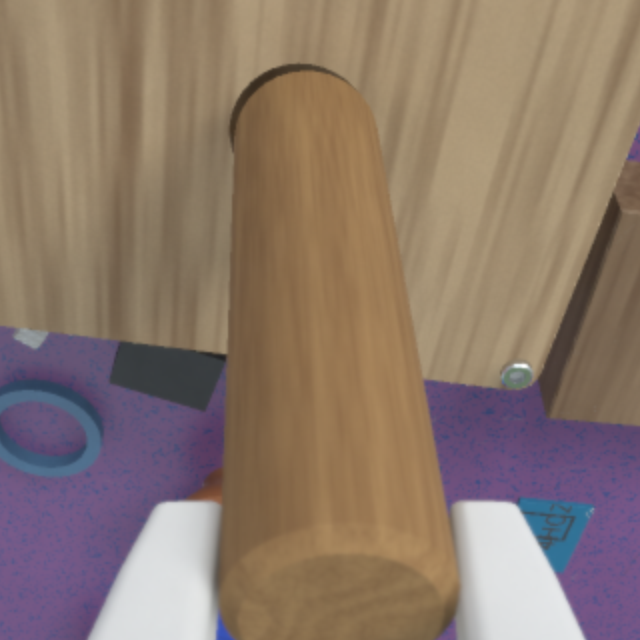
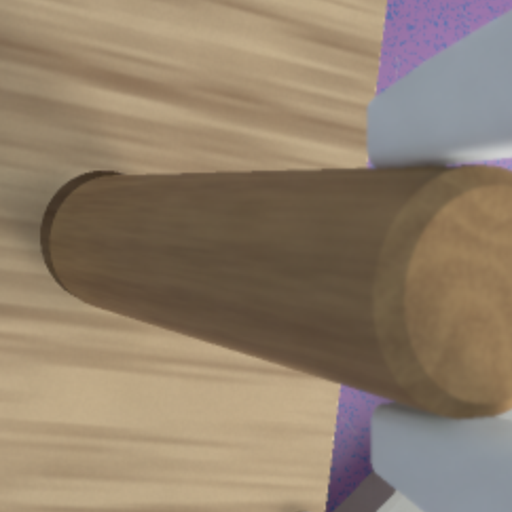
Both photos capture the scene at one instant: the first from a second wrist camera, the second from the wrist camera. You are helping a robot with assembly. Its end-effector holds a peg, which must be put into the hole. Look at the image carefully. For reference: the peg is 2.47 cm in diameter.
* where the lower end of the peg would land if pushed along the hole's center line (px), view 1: [306, 134]
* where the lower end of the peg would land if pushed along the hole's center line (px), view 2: [107, 242]
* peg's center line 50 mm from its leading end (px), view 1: [318, 307]
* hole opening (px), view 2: [105, 237]
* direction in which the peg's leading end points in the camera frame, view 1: [-0.05, -0.73, 0.68]
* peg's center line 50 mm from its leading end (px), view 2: [233, 258]
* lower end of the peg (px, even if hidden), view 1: [306, 138]
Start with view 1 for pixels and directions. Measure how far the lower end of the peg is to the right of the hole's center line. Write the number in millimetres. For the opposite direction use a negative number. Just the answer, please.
0.9
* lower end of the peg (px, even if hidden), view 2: [110, 242]
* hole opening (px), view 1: [301, 136]
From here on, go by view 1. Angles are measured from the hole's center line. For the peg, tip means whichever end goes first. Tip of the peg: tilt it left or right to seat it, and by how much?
Right by 3°
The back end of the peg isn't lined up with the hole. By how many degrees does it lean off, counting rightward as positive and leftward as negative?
+3°
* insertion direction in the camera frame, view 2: [-0.42, 0.01, 0.91]
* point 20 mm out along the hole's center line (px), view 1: [298, 195]
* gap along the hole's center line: 1.7 mm
